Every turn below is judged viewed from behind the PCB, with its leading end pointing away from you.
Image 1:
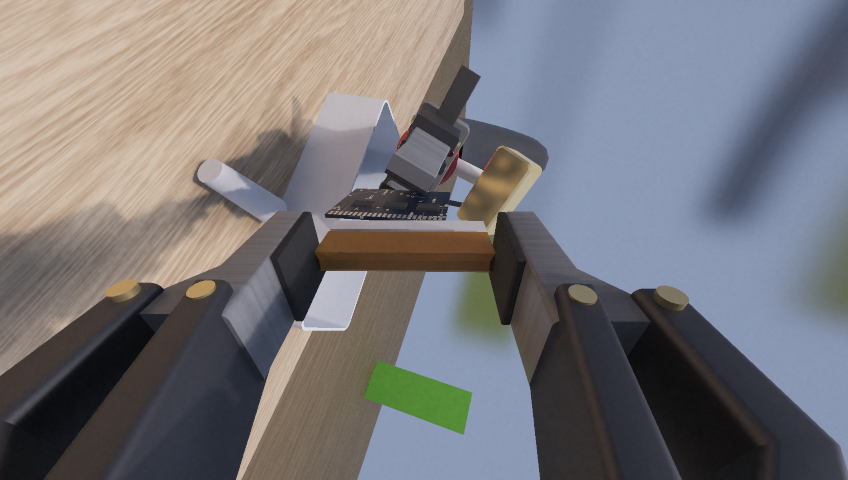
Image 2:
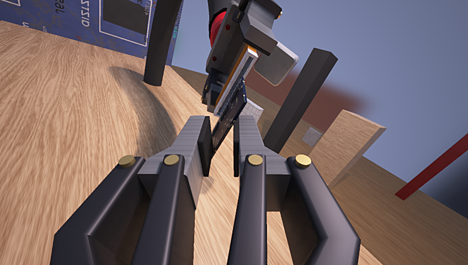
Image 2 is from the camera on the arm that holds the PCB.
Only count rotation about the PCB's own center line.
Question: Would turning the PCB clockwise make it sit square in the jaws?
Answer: no
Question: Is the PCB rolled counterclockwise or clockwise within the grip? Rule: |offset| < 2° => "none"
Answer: clockwise
